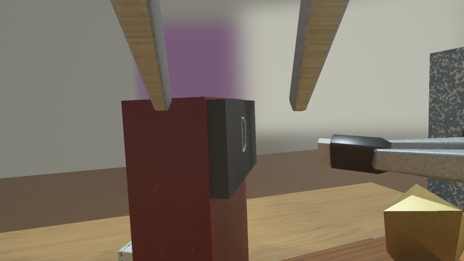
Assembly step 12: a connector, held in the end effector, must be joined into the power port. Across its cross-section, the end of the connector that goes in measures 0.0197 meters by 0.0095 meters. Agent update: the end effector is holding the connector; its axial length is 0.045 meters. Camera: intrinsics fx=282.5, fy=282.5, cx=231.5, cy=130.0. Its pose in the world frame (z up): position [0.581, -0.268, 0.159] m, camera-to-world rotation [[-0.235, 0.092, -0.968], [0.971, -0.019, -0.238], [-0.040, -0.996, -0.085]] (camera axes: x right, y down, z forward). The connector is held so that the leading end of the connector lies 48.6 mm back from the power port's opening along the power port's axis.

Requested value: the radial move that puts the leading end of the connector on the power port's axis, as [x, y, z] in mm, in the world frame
[33.7, 0.0, 15.9]
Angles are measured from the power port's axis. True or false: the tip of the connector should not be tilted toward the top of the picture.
True
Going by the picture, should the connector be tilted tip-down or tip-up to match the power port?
tip-down
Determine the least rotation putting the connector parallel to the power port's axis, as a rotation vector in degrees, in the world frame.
[4, 0, 16]
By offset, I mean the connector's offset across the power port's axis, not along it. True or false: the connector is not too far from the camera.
False
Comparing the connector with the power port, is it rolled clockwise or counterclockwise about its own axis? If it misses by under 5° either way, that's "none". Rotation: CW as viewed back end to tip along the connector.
counterclockwise
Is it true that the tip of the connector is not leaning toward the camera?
Yes
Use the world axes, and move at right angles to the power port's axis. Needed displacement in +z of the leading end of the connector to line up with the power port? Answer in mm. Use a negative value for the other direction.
+15.9
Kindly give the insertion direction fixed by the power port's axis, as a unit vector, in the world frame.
[0.00, -1.00, 0.00]
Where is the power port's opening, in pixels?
(243, 134)
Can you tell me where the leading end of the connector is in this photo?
(319, 150)
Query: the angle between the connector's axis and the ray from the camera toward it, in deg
78.2
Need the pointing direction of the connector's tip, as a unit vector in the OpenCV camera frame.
[-0.87, -0.07, 0.49]
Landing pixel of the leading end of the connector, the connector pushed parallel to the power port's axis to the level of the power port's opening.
(253, 150)
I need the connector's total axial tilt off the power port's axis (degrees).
16.3
